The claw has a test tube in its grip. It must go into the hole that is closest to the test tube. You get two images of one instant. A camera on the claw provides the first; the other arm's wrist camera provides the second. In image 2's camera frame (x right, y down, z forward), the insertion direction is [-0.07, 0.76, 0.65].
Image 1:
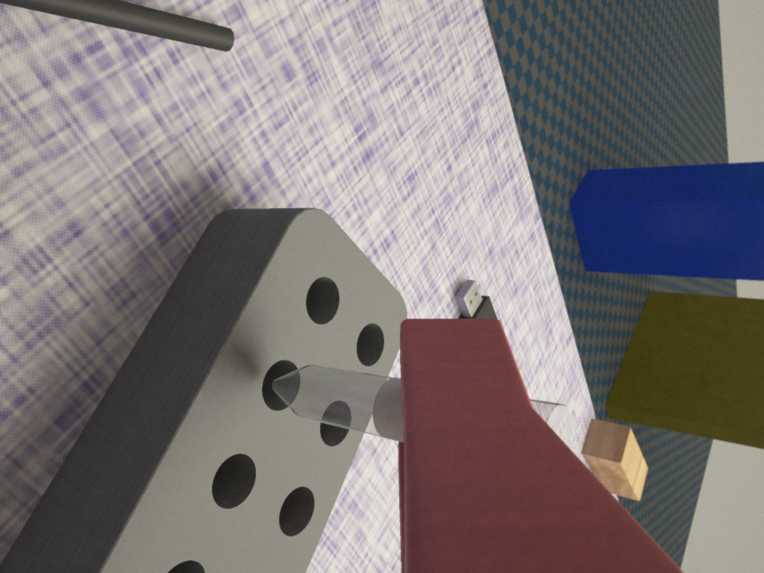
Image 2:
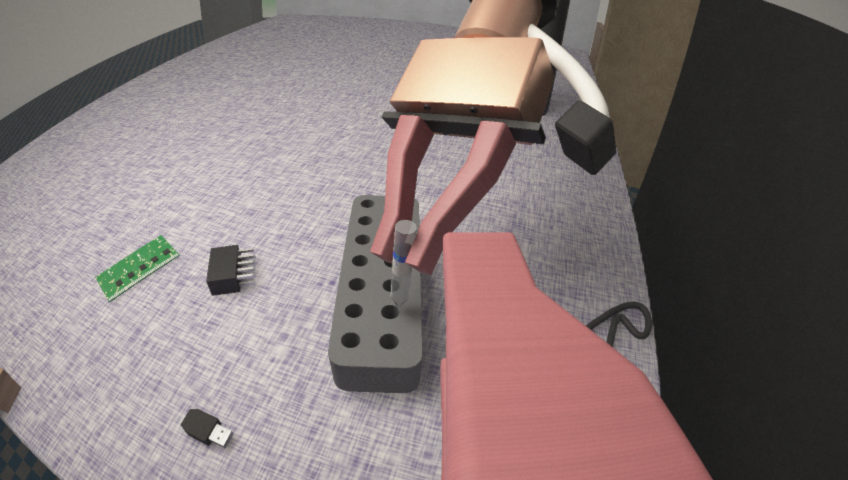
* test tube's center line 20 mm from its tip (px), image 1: [339, 397]
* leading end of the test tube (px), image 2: [398, 305]
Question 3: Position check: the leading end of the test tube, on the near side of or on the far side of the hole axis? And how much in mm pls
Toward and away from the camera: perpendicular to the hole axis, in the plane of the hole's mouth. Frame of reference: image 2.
2 mm to the far side
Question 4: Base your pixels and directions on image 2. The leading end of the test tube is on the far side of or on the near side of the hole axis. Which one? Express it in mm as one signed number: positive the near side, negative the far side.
-2
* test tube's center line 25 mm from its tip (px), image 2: [401, 280]
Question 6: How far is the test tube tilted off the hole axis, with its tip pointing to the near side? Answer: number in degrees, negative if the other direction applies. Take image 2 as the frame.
-1
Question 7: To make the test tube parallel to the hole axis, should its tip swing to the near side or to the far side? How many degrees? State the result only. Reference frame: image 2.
1° to the near side
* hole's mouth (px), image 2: [390, 311]
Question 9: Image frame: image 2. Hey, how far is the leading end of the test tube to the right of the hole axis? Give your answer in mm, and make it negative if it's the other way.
+6
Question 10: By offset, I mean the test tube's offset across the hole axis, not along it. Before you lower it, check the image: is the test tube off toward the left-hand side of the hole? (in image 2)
No
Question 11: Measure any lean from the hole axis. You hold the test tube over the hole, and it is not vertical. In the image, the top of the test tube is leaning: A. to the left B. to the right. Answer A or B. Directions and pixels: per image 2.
B
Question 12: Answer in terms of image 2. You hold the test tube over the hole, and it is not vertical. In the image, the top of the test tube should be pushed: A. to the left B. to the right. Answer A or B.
A
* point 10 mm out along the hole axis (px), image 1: [310, 392]
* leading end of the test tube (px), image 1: [276, 384]
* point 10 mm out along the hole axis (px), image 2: [390, 302]
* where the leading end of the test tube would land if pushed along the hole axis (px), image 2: [398, 310]
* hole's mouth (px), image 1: [281, 385]
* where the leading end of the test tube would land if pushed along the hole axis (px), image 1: [263, 381]
